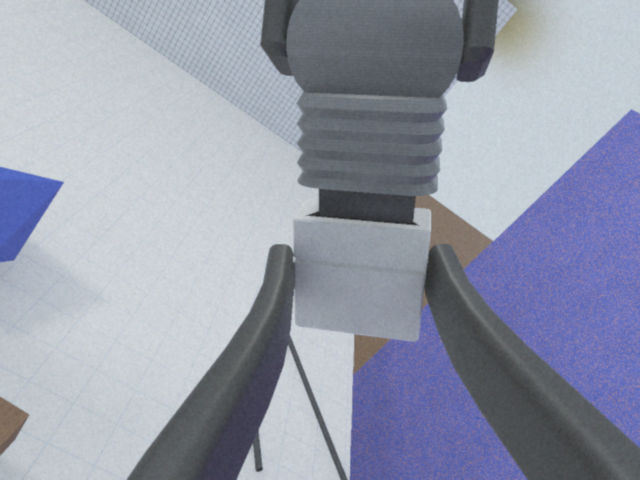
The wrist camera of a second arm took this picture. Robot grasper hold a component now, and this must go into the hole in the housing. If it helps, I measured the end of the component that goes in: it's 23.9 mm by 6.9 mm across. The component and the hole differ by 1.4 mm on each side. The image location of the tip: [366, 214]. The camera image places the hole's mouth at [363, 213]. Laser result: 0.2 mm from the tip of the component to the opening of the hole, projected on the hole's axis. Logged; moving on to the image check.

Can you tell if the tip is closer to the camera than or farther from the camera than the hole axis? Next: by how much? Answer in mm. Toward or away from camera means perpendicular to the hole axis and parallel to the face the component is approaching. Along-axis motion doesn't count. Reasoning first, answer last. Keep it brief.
Tip at [366, 214], hole at [363, 213]
Gap along the axis ≈ 0.2 mm
Pushed straight in, it lands at [366, 215]
Its miss has a component of 1.5 px closer to the camera
Scale that way ≈ 1.47 px/mm
Offset = 1.5 / 1.47 = 1.0 mm
So: 1.0 mm closer
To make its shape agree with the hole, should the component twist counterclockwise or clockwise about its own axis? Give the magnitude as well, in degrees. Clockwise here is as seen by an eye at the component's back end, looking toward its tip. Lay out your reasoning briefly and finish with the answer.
Across its tip, its midline runs from [324, 211] to [409, 218]
Matched to the hole, that would run from [324, 211] to [409, 218]
So it's rolled about 0°
So: 0°
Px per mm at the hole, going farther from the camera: 1.5
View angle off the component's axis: 68°
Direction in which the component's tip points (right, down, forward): [-0.01, 0.90, 0.43]
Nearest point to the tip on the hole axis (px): [363, 213]
